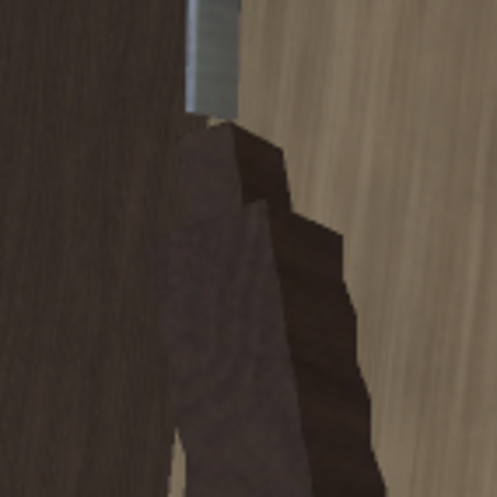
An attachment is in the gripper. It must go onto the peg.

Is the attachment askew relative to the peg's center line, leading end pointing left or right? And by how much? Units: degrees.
10° left

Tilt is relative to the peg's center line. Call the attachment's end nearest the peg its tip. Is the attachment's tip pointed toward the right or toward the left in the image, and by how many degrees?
Toward the left, 10°

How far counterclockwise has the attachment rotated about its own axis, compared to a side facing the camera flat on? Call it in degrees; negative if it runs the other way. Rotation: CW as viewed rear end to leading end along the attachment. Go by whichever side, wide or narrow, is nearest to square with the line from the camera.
27

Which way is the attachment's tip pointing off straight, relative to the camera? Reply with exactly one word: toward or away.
away

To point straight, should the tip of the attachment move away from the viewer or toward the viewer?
toward

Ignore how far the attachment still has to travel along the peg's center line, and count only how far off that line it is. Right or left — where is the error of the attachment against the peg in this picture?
Right

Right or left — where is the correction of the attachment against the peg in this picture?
Left

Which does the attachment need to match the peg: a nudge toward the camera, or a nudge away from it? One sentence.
It needs a nudge away from the camera.

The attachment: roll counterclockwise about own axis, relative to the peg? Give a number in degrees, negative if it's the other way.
-25

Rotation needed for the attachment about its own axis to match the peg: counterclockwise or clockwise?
counterclockwise

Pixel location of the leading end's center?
(231,142)

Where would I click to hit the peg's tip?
(211,115)

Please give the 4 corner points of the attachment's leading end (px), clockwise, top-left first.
(176,137), (229,118), (284,147), (232,165)

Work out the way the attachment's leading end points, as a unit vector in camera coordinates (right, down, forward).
[-0.15, -0.97, 0.18]

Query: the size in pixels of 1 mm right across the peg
11.1

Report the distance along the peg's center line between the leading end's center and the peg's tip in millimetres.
3.4 mm

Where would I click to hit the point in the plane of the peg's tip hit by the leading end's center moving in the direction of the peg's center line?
(232,102)

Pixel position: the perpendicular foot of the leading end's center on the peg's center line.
(210,153)
